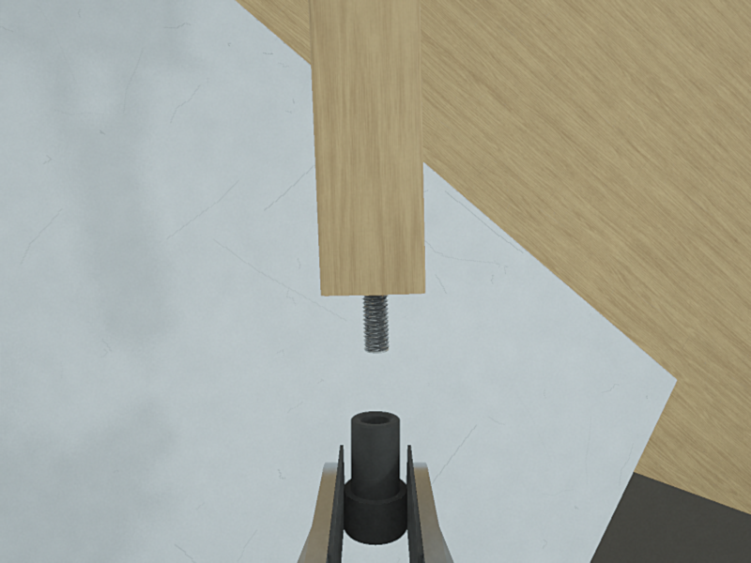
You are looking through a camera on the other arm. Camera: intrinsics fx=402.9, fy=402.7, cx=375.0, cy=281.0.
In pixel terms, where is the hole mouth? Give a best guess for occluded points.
(375, 418)
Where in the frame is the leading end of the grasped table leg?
(376, 349)
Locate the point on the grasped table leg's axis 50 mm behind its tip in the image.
(369, 123)
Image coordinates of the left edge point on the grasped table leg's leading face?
(364, 350)
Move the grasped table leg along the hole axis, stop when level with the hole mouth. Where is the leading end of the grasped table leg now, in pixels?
(376, 416)
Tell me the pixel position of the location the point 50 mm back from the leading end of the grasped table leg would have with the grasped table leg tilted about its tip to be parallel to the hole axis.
(376, 133)
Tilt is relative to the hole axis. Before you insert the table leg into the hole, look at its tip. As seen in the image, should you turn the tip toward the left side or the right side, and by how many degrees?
The left side, 2 degrees
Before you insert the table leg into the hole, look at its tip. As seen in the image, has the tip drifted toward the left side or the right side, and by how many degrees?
The right side, 2 degrees
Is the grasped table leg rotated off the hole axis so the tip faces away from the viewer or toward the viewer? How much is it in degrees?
away, 8 deg
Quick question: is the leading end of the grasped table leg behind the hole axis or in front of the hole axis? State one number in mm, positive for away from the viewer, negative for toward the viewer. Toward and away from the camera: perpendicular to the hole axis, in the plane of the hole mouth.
+1.3
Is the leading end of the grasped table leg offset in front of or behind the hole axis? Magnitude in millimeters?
behind, 1.3 mm
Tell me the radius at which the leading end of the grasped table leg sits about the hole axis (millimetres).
1.4 mm
